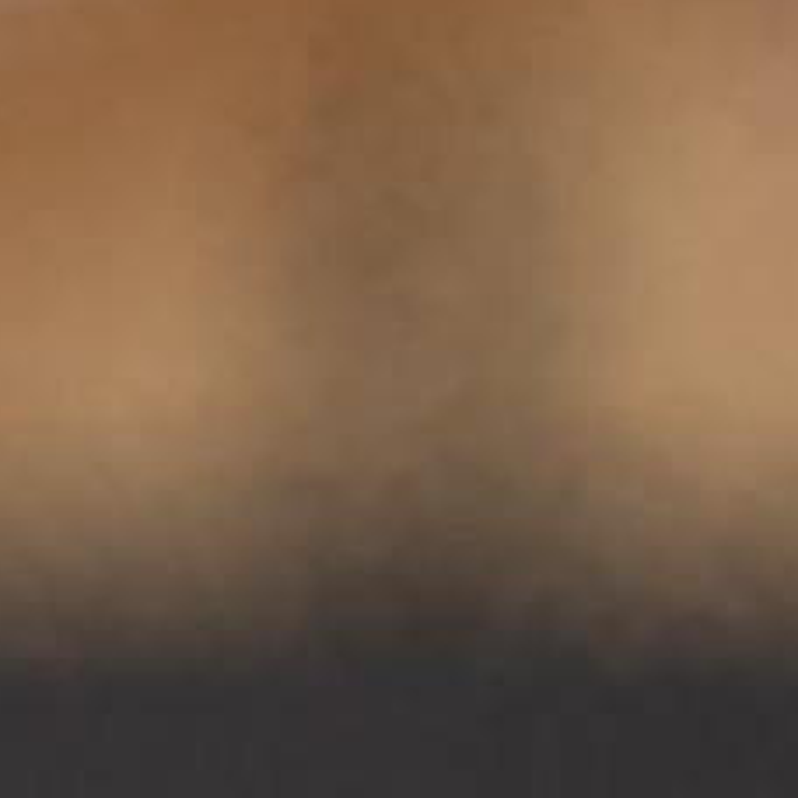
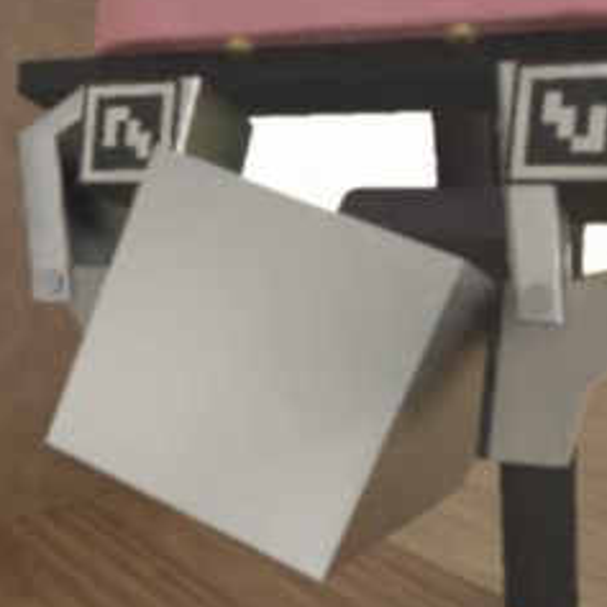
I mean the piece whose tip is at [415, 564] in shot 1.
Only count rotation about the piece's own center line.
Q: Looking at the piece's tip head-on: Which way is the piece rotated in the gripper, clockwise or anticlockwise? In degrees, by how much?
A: clockwise, 19°
